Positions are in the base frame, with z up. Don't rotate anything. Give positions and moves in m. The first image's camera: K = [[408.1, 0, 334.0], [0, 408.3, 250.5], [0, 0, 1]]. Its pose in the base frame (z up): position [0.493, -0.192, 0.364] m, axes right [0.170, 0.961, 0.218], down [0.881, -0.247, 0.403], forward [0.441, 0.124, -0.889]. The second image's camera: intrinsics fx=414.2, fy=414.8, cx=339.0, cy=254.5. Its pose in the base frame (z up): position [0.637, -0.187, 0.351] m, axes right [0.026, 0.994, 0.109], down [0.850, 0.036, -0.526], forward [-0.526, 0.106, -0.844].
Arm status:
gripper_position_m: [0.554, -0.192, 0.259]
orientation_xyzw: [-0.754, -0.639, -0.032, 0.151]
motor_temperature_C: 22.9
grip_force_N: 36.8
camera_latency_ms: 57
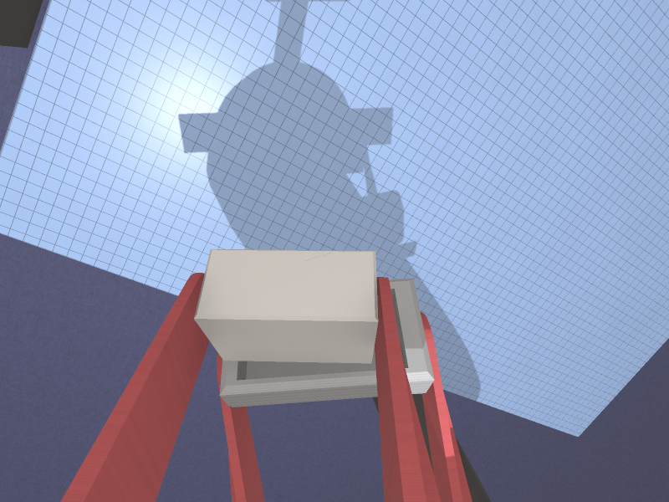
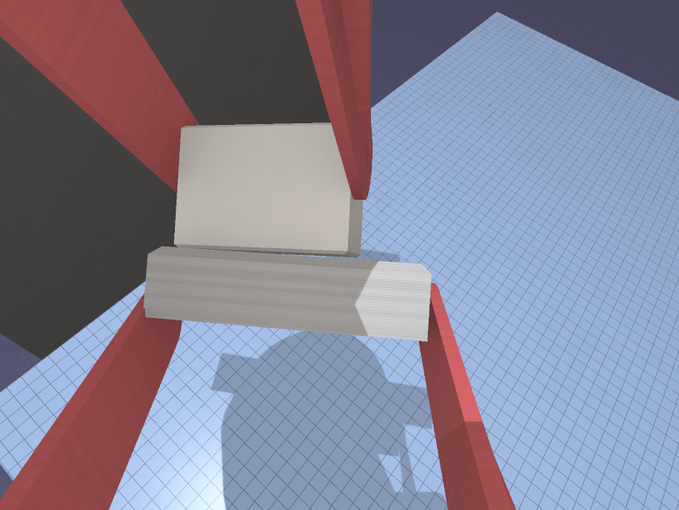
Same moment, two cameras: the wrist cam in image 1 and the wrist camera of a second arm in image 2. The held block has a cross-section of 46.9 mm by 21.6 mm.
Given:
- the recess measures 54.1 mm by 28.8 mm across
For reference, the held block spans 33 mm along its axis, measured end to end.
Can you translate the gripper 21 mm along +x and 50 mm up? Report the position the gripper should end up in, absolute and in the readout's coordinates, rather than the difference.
[0.575, -0.192, 0.309]
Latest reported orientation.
[-0.754, -0.639, -0.032, 0.151]
